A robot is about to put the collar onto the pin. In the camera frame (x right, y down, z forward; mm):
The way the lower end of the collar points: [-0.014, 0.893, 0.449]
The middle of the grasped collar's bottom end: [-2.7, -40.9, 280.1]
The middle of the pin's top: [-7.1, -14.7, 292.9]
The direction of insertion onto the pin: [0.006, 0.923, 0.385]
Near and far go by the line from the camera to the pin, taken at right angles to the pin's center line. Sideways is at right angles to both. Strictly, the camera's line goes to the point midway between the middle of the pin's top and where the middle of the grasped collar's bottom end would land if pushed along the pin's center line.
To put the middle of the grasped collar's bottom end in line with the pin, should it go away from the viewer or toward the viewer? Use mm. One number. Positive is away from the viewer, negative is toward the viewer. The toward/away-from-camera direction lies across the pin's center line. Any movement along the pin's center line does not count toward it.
1.8
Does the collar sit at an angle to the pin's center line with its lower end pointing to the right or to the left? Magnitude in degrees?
left, 1 deg
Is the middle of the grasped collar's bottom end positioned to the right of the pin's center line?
yes
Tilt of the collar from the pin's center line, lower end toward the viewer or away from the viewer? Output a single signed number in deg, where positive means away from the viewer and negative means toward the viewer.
4
